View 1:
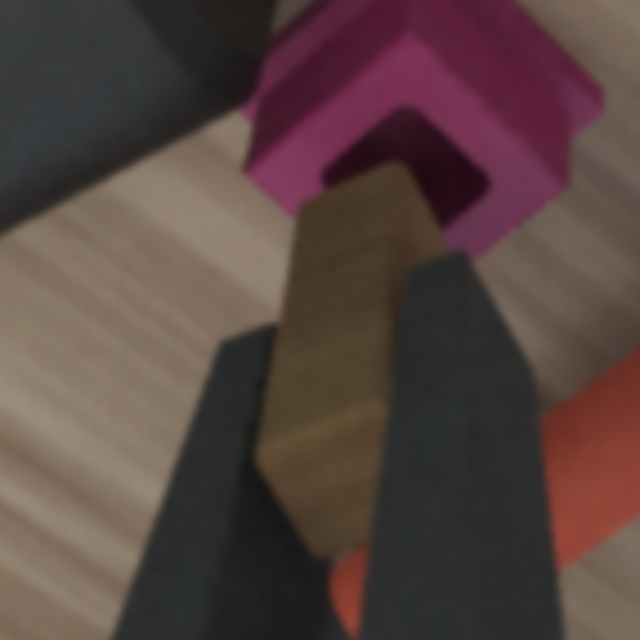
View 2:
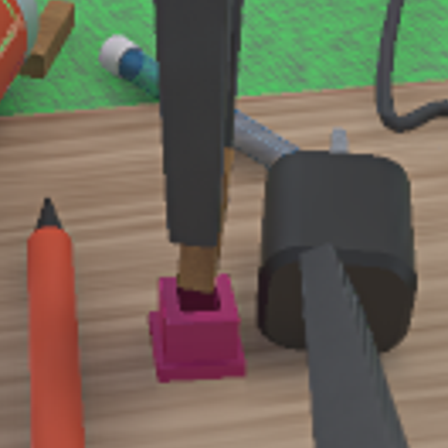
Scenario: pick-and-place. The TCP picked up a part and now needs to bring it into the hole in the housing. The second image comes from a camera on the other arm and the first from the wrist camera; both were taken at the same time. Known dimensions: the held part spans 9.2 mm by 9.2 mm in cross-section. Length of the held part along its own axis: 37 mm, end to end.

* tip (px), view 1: (374, 231)
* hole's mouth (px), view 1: (405, 181)
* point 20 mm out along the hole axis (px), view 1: (390, 319)
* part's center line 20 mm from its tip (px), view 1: (361, 356)
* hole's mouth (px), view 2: (198, 298)
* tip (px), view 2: (197, 277)
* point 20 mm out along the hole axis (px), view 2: (202, 232)
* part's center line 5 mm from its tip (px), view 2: (199, 262)
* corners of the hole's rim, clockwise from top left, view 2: (175, 285), (216, 283), (222, 310), (180, 312)
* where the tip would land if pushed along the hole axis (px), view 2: (196, 289)
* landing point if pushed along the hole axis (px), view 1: (377, 206)

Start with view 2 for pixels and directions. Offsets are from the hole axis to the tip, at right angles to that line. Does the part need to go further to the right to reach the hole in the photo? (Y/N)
Y

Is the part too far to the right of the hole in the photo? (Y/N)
N

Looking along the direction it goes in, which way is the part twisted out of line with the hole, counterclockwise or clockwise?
It's twisted 17° clockwise out of line.

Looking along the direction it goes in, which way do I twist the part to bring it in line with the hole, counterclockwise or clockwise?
Twist it 17° counterclockwise.

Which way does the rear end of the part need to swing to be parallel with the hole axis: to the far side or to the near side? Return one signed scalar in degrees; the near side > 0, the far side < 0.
-3

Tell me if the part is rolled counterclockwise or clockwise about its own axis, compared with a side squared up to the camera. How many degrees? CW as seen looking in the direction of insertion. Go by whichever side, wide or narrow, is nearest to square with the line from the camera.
Hard to tell from this view: probably between 16° clockwise and 17° counterclockwise. A closer look or another angle would help.

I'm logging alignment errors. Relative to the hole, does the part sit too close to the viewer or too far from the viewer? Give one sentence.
It sits too far from the viewer.

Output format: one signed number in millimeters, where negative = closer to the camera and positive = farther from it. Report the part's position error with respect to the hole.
3.1
